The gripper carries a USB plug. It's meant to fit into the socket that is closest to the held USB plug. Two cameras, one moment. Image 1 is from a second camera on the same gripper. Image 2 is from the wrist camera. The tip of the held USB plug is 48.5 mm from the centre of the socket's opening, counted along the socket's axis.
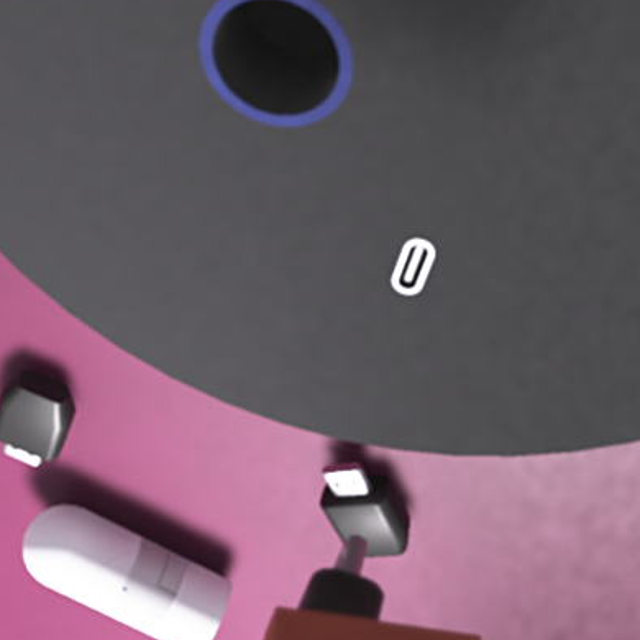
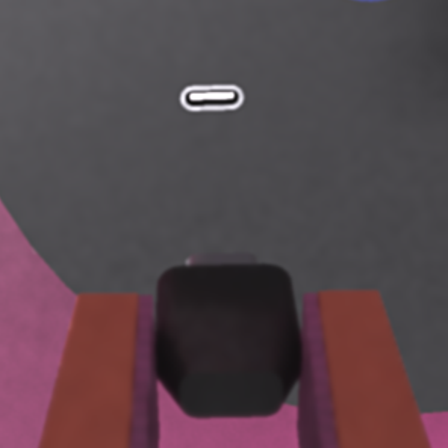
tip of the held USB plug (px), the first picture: (350, 554)
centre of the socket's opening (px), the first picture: (413, 267)
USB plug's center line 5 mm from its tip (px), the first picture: (341, 590)
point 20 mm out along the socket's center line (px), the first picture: (386, 370)
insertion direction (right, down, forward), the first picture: [0.23, -0.74, 0.63]
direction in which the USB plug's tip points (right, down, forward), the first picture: [0.23, -0.74, 0.63]
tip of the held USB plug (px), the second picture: (222, 261)
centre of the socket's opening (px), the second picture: (212, 97)
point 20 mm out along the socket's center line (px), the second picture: (215, 150)
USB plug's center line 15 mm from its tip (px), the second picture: (227, 334)
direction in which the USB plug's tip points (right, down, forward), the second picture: [0.00, -0.37, 0.93]
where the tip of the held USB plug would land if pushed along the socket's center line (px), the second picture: (211, 105)
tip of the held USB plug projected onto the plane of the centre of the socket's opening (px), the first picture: (422, 270)
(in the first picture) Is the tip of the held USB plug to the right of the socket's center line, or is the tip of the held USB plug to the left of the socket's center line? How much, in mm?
1.3 mm right
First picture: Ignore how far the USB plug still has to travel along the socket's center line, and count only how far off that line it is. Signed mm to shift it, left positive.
1.3 mm
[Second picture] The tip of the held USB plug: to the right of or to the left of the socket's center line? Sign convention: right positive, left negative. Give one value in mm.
-0.1
